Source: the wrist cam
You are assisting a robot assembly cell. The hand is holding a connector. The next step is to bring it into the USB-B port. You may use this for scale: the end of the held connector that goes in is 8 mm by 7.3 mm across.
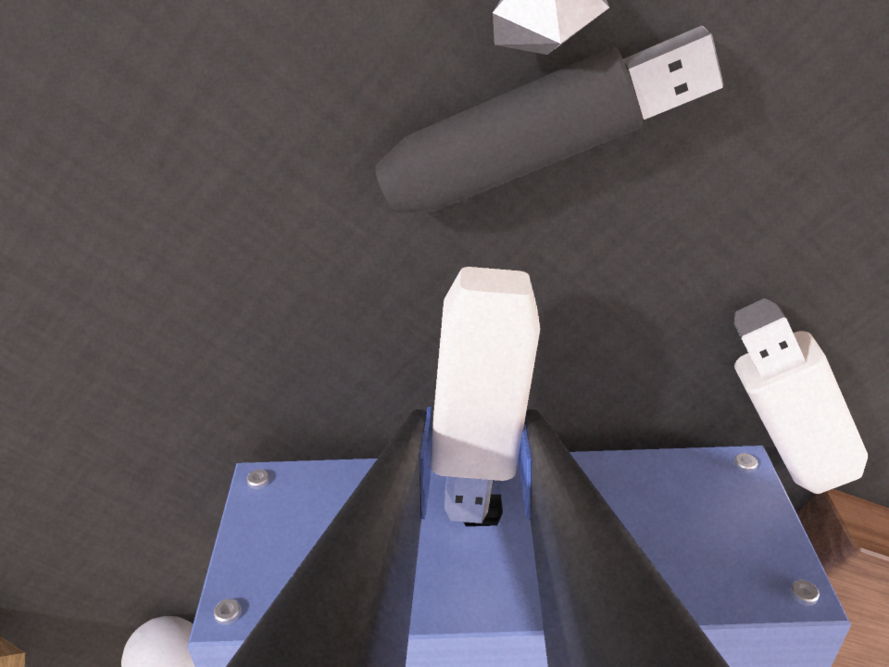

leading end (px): (466, 508)
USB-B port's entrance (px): (480, 510)
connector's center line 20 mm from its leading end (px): (476, 423)
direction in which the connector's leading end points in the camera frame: [-0.08, 0.84, 0.54]
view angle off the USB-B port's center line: 41°
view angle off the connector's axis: 45°
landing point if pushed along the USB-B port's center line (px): (466, 511)
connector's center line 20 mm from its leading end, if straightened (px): (464, 428)
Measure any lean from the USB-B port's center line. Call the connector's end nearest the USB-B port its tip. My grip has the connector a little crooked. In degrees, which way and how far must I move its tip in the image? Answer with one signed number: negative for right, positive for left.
-6°
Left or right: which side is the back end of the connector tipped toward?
Right
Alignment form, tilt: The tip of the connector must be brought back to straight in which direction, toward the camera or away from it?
The tip must be brought back 4° away from the camera.
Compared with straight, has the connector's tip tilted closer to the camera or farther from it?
Closer to the camera.
